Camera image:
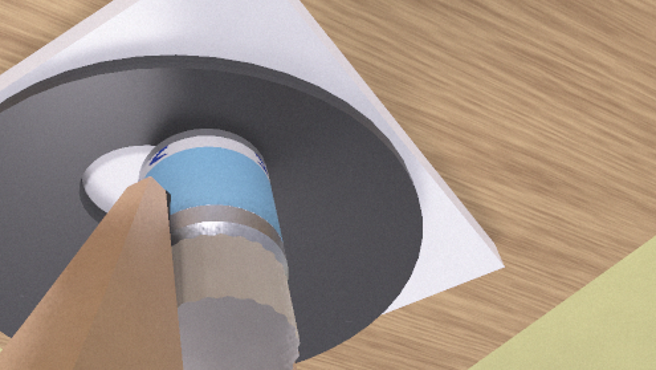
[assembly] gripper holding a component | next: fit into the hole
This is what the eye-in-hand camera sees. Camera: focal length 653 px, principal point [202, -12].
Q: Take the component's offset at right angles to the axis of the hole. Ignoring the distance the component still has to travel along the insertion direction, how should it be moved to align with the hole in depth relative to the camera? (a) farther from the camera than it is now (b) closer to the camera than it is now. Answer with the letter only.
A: a

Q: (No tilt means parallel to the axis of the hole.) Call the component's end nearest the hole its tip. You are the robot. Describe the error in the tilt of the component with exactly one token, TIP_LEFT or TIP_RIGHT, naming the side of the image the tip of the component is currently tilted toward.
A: TIP_LEFT

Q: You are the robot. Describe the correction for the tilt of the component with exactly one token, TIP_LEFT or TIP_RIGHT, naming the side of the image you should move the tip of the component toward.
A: TIP_RIGHT

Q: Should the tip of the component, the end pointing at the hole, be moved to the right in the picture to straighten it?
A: Yes

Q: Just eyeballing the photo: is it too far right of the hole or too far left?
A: It's too far right.

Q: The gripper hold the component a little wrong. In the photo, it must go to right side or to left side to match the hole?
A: Left side

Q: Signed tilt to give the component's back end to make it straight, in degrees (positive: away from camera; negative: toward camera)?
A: +7°
